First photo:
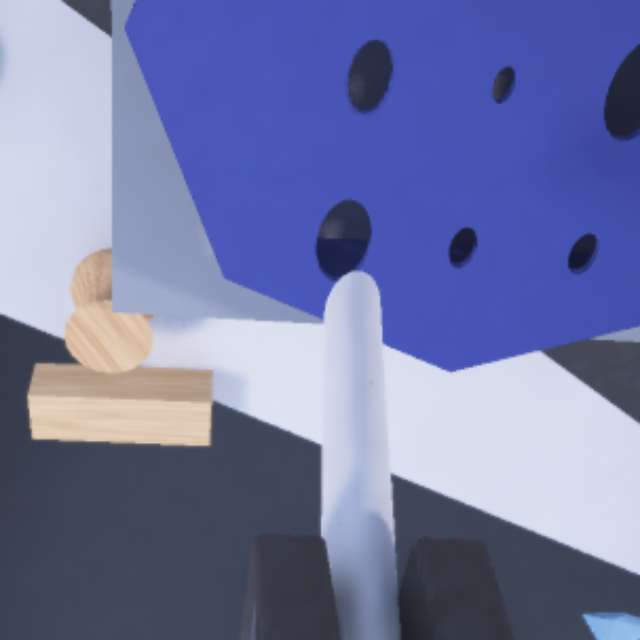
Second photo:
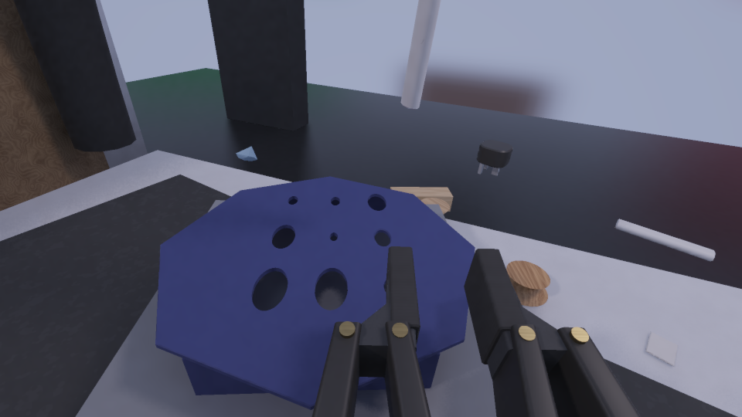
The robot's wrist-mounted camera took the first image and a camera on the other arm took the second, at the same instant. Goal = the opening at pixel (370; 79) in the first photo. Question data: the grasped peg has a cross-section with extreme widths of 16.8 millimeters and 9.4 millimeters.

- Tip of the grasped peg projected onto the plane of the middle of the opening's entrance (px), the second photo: (394, 227)
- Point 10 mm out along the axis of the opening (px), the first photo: (374, 97)
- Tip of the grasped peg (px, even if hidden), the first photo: (351, 310)
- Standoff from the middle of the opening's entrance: 78.2 mm
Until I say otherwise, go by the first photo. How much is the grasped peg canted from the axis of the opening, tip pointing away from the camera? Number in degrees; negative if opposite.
1
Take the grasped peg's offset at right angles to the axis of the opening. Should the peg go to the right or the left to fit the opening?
It should go to the right.
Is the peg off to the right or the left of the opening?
It's off to the left.
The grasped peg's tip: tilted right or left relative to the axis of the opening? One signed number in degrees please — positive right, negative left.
4
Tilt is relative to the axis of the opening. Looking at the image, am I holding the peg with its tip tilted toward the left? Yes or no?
No
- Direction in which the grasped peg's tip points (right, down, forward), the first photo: [0.14, -0.64, 0.75]
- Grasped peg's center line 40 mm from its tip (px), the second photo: (426, 17)
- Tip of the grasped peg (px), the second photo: (409, 105)
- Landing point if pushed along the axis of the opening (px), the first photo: (324, 119)
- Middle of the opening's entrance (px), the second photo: (382, 237)
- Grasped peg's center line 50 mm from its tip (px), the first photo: (356, 512)
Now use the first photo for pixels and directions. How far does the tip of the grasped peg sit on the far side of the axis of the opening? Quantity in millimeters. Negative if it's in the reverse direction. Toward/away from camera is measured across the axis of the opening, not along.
6.8
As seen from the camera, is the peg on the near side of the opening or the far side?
far
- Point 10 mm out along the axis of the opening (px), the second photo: (383, 223)
